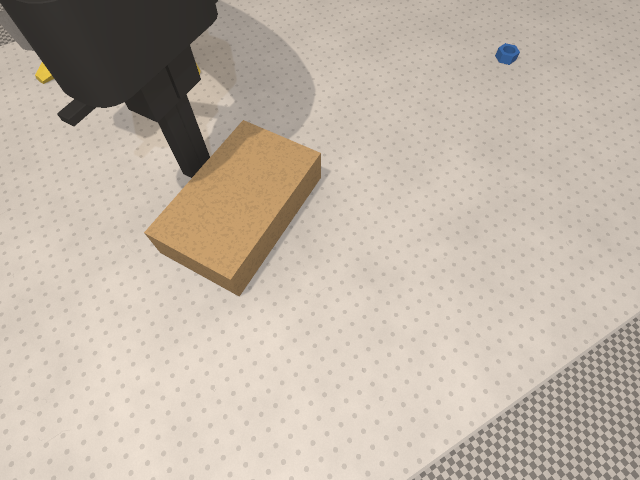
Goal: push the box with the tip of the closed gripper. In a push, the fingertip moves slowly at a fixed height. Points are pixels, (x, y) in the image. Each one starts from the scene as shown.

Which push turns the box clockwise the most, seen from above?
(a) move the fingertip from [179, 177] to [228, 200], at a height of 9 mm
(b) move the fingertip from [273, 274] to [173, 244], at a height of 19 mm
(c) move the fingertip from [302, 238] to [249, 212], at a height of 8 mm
(b)

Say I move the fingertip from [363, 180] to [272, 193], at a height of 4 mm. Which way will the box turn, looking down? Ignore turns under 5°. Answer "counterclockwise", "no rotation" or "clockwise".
counterclockwise

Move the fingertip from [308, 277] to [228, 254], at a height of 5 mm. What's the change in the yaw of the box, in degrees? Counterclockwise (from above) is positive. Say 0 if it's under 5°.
-21
